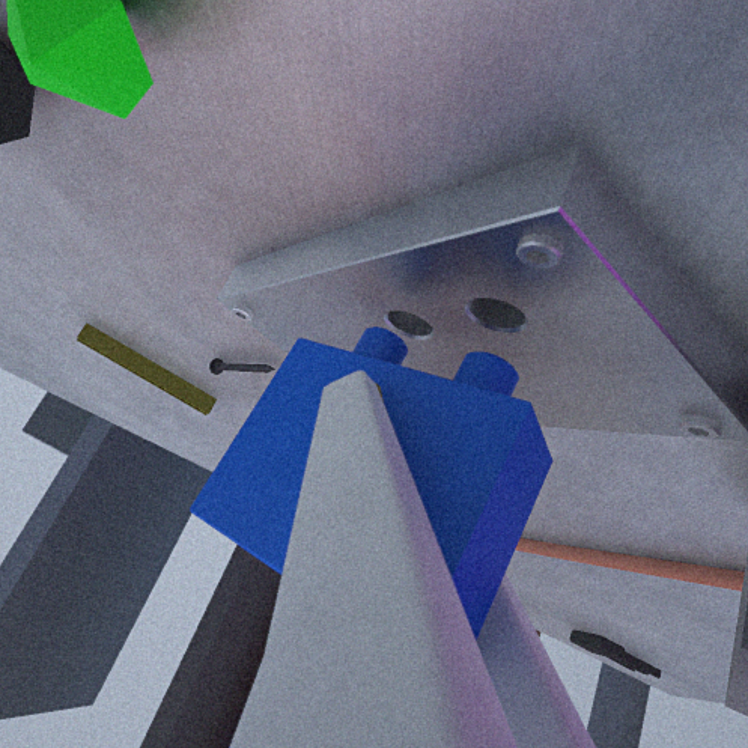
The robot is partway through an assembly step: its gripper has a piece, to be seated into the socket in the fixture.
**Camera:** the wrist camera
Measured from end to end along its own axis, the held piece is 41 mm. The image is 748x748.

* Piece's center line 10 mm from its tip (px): [408, 402]
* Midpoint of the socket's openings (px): [448, 320]
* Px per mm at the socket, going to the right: 6.2
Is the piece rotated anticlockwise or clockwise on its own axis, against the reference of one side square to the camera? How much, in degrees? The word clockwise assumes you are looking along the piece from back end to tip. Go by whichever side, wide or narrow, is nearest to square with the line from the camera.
30° anticlockwise
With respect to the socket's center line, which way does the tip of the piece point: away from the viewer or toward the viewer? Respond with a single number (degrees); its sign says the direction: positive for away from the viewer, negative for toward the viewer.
-1
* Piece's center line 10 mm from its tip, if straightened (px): [414, 405]
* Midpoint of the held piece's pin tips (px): [436, 351]
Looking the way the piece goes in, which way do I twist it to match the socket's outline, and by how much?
Counterclockwise, 21°
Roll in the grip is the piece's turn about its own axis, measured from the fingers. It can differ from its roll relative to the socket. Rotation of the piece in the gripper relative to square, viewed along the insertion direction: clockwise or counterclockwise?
Clockwise
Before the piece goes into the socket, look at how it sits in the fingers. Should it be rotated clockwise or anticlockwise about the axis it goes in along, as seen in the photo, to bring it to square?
It should be rotated anticlockwise.
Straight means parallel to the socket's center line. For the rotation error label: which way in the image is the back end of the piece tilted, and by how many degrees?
Left, 6°
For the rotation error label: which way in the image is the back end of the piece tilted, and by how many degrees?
Left, 6°
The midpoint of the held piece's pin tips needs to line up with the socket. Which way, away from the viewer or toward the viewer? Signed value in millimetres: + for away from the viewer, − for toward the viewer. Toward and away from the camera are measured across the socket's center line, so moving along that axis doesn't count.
2.6
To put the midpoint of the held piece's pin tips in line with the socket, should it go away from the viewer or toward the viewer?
Away
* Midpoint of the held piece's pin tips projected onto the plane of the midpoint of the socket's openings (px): [451, 313]
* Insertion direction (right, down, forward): [0.45, -0.82, 0.36]
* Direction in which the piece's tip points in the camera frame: [0.53, -0.78, 0.32]
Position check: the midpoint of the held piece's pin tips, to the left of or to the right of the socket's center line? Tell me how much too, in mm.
0.0 mm
